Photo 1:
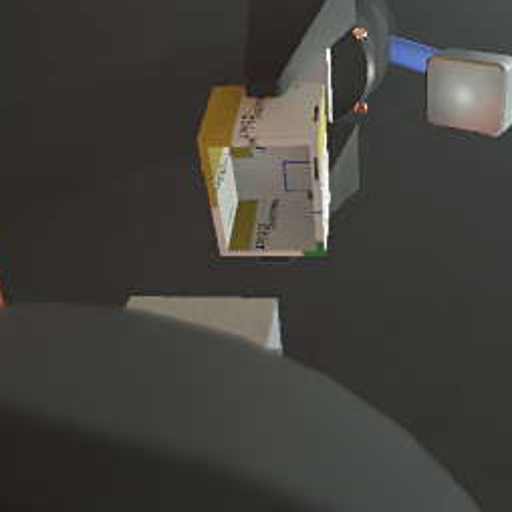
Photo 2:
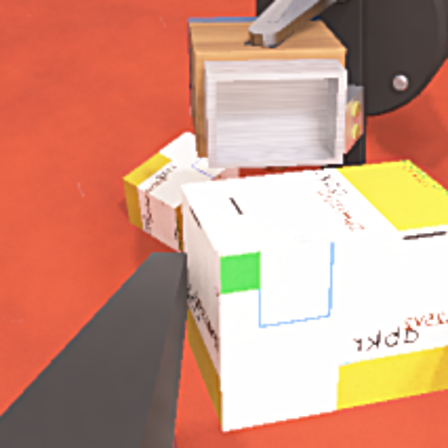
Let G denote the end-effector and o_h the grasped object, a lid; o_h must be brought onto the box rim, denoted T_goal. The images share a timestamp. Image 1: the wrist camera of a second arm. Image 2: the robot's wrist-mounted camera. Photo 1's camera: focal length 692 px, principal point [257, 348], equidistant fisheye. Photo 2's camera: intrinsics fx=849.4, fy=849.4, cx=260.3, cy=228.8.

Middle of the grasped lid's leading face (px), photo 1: [265, 201]
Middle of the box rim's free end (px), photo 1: [215, 375]
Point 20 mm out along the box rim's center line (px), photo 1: [234, 305]
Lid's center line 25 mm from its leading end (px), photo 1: [274, 146]
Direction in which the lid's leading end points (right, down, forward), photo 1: [-0.11, 0.79, -0.60]
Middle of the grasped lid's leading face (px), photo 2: [296, 250]
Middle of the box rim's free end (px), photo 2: [276, 121]
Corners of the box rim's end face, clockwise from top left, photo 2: [206, 75], [347, 72], [342, 164], [208, 168]
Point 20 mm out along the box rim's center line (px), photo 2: [288, 147]
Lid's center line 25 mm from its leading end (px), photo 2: [349, 322]
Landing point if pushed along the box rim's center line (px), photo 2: [254, 125]
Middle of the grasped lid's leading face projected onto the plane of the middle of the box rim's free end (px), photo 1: [213, 397]
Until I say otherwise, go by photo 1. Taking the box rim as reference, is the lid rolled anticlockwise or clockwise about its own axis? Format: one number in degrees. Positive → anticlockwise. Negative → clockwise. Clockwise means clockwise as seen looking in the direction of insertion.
0.3
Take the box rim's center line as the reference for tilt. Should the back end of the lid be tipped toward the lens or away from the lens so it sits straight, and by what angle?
Away from the lens, 9.5°
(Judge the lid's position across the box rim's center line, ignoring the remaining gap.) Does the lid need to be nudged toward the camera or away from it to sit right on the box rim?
Toward it
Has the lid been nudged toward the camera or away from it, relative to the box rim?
Away from it
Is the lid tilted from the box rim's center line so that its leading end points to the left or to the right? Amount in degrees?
Right, 3.7 degrees
